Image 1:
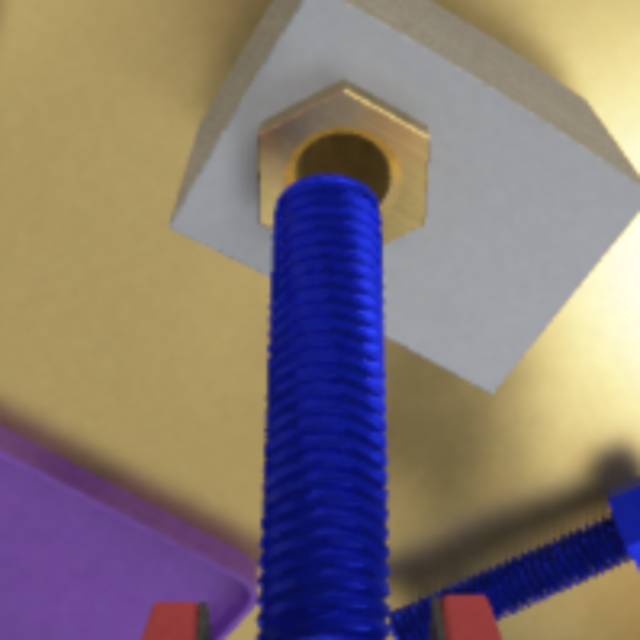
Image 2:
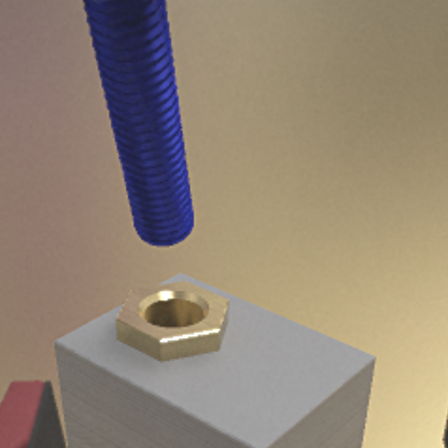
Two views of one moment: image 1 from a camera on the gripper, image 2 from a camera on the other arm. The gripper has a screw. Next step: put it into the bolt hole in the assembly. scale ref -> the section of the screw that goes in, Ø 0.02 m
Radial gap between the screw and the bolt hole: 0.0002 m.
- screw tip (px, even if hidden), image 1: x=327, y=208
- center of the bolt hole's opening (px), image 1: x=342, y=180
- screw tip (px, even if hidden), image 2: x=164, y=224
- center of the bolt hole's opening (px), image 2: x=173, y=308
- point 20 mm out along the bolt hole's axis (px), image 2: x=172, y=255
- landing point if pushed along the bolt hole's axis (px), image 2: x=167, y=300
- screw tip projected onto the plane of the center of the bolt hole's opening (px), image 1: x=326, y=157
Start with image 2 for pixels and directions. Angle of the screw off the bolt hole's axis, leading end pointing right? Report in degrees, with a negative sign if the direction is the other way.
+5.7
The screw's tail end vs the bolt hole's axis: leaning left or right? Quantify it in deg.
left, 5.7°
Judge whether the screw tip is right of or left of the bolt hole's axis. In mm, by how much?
left, 2 mm
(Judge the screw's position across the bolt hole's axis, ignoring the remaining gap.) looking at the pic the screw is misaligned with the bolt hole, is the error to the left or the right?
to the left
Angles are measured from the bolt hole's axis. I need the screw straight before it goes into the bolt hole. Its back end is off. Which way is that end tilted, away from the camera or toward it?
Toward the camera.
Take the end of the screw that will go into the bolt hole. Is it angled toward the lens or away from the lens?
Away from the lens
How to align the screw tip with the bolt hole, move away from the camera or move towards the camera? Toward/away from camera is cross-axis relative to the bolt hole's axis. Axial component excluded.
towards
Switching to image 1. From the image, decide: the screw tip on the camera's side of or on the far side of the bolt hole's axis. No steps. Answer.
camera's side
